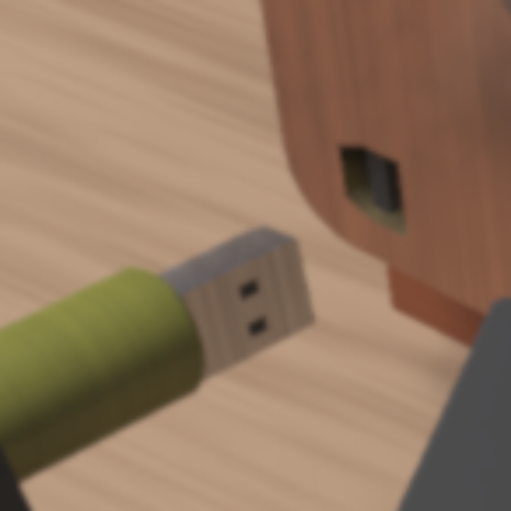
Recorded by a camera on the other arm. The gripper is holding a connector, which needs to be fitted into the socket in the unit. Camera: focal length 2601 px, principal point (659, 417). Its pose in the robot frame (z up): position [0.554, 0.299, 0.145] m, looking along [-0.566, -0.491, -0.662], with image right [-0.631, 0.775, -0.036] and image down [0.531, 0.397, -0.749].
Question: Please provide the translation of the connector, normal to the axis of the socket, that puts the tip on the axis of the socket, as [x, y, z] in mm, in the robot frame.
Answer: [0.0, -3.5, -1.4]
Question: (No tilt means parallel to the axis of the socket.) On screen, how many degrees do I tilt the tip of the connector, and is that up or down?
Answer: 7°, up
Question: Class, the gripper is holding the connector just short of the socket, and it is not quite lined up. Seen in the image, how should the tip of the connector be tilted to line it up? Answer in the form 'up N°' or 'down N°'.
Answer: up 7°
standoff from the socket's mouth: 14 mm
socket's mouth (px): (372, 185)
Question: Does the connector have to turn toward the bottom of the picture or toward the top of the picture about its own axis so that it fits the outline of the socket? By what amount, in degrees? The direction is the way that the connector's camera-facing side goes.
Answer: down, 11°
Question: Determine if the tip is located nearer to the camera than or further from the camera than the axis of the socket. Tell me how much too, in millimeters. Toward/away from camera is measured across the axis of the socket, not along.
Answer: nearer, 3 mm
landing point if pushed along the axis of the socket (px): (399, 187)
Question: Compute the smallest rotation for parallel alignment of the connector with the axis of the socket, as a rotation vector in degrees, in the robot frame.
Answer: [0, 4, 6]
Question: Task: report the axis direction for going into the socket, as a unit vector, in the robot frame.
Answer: [-1.00, 0.00, 0.00]
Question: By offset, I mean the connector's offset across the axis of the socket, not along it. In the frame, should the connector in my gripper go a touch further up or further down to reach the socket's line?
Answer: up
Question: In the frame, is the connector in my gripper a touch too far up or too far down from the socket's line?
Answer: down
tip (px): (282, 269)
